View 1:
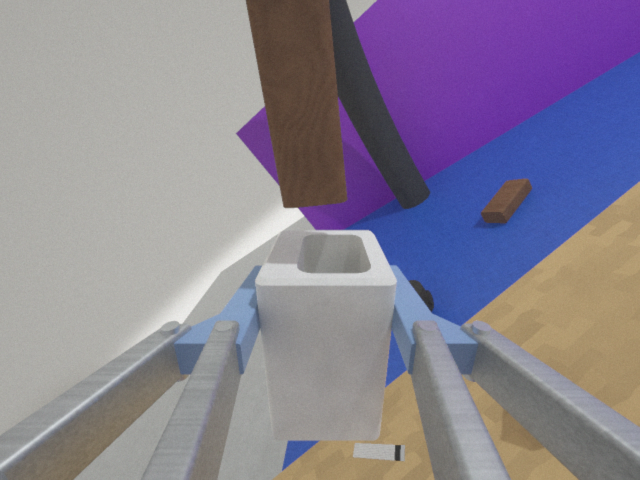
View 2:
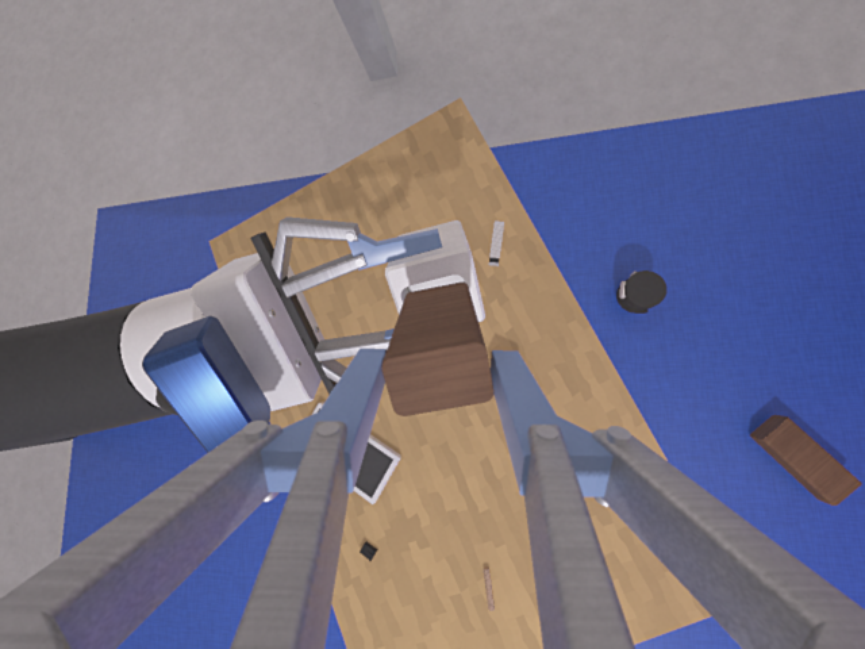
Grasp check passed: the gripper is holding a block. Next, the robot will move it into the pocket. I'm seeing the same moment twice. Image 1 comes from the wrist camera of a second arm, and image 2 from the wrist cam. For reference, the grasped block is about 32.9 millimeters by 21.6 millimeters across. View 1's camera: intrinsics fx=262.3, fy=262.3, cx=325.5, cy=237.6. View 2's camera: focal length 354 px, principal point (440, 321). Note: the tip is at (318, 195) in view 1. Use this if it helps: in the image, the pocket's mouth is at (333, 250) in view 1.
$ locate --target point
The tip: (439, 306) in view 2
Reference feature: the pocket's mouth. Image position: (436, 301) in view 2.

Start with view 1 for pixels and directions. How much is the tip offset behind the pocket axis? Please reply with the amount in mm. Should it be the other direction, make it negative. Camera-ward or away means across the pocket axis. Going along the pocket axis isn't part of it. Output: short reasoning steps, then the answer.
View 1: tip at (318, 195), pocket at (333, 250)
View 2: tip at (439, 306), pocket at (436, 301)
Let g be the gap along the axis, d the offset away from view 1's camera, and s the offset to the right in view 1
s ≈ -5.8 mm
In view 1 it looks 20.7 mm out along the axis: 0.92 g + 0.4 d + 0.01 s = 20.7
In view 2 it looks 1.8 mm across the axis (right is positive): 0.97 d + 0.23 s = 1.8
Solving: g = 21.2 mm, d = 3.2 mm
=> 3.2
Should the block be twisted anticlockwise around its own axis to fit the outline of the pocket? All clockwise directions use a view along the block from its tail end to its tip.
yes
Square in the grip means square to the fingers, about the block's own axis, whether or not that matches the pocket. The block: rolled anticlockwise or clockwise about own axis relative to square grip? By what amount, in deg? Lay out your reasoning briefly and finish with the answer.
Across its tip, its midline runs from (290, 198) to (346, 192)
Square in the fingers, that would run from (292, 197) to (346, 193)
So it's rolled about 12° anticlockwise
=> anticlockwise, 12°
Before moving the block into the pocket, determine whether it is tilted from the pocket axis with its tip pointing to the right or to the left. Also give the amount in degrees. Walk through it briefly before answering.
Tip at (318, 195)
50 mm back along its center line: (297, 37)
If it were straight, that would be at (316, 35)
The difference has a component of 19.3 px to the left
At about 3.22 px/mm, that's 19.3 / 3.22 = 6.0 mm
Its tail end leans asin(6.0 / 50) = 7° that way, so its tip points to the right
=> right, 7°
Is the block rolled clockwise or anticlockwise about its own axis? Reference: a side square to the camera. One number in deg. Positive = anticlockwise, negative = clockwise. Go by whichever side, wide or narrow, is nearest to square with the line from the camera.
-6
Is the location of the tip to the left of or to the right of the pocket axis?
left
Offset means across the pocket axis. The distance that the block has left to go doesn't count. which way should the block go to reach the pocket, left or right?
right
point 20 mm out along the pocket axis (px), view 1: (333, 200)
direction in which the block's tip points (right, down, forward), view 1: [0.12, 0.93, 0.35]
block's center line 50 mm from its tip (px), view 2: (439, 347)
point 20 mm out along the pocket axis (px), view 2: (436, 316)
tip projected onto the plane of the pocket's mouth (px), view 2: (438, 291)
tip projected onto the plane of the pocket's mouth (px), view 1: (318, 247)
